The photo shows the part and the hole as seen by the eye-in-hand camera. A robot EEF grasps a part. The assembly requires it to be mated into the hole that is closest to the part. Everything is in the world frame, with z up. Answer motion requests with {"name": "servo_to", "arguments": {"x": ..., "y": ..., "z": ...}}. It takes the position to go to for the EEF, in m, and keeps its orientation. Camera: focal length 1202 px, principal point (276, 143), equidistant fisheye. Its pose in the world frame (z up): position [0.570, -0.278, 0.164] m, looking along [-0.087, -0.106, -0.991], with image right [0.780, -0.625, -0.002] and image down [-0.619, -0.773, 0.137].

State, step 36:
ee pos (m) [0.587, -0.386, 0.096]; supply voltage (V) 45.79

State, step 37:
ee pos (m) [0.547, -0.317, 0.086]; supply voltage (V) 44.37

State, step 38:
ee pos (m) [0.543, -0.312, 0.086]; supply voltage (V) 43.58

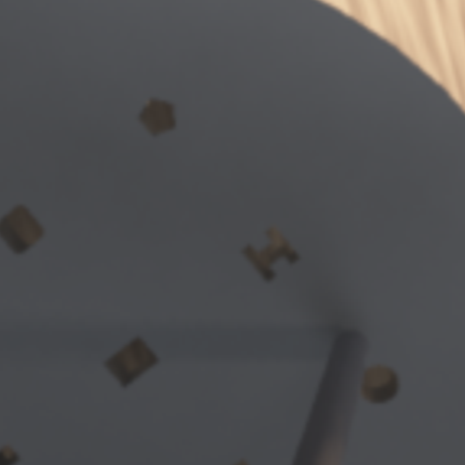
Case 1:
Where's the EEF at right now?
[0.543, -0.312, 0.086]
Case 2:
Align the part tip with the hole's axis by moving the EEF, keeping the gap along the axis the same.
{"name": "servo_to", "arguments": {"x": 0.542, "y": -0.318, "z": 0.086}}
